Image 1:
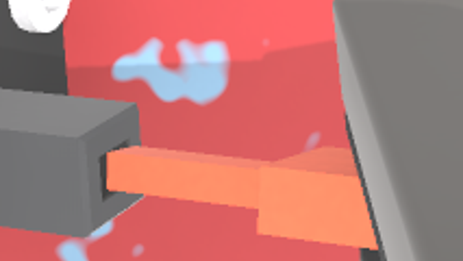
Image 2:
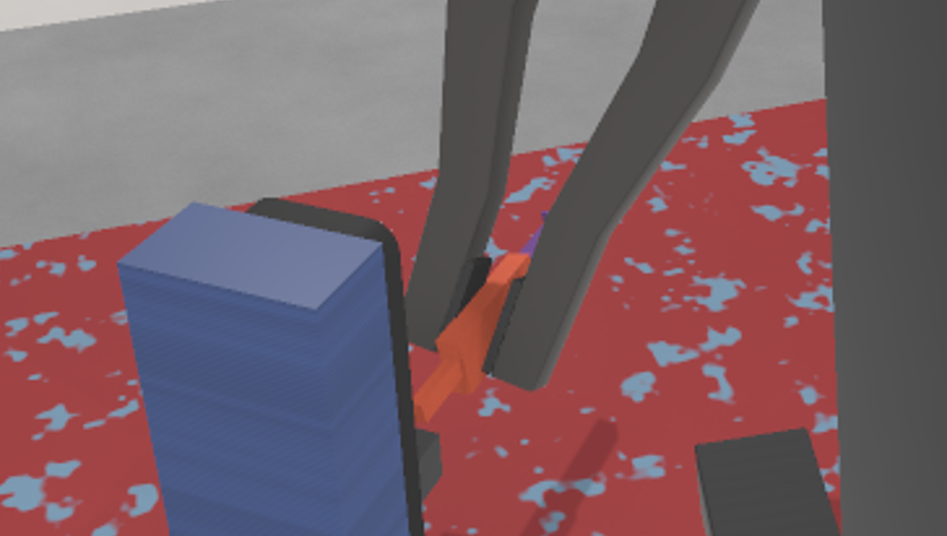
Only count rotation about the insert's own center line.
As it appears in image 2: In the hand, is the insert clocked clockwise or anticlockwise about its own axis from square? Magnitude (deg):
22 deg anticlockwise
